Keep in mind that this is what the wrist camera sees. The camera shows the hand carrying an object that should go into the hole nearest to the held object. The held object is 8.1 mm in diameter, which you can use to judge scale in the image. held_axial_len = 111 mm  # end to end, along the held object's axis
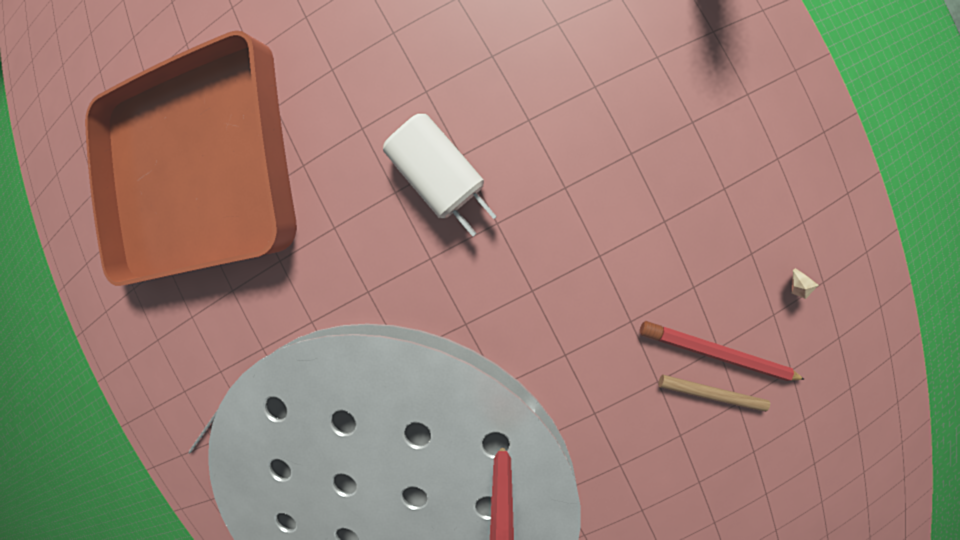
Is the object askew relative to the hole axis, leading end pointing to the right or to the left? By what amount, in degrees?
left, 2°
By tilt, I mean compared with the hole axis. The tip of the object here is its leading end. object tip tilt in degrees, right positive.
-2
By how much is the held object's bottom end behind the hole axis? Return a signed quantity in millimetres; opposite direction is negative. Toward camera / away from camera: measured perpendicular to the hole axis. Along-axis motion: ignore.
-3.1
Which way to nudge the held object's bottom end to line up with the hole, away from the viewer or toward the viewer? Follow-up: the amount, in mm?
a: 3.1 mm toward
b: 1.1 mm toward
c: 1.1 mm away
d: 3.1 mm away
d
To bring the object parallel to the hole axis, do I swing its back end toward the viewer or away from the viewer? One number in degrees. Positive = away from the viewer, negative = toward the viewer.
6
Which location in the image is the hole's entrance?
(495, 445)
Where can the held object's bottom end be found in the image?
(502, 447)
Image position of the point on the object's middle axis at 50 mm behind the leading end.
(502, 497)
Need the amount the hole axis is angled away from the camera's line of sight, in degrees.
29°
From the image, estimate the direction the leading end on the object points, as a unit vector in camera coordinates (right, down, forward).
[0.06, -0.01, 1.00]
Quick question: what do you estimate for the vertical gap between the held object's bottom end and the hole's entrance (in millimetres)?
7.9 mm
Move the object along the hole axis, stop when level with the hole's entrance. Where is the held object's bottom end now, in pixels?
(503, 440)
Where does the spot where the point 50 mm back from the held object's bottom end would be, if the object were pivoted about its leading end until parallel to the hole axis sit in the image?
(497, 508)
